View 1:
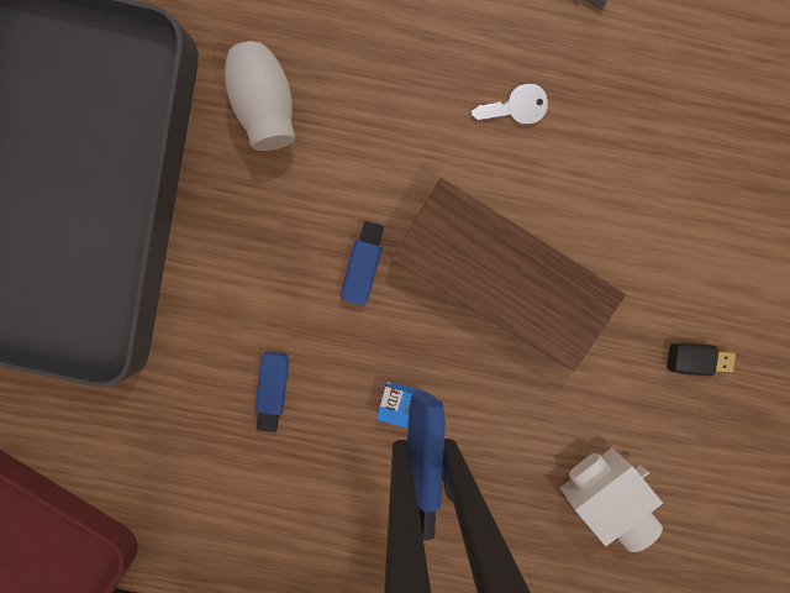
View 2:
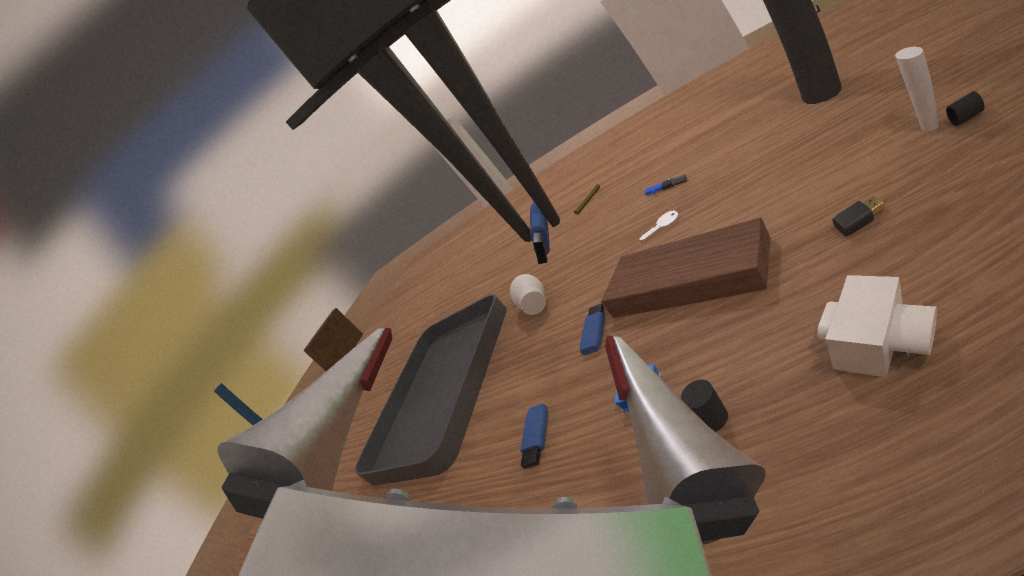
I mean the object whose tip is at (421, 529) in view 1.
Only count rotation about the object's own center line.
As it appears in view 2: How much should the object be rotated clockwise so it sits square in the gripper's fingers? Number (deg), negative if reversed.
-21.0
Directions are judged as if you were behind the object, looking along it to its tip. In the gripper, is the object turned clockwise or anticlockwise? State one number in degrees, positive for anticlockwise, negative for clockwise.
21.0
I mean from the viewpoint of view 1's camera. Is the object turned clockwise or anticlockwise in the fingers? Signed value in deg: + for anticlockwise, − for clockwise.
21.0
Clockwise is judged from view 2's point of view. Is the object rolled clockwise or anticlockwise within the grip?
clockwise
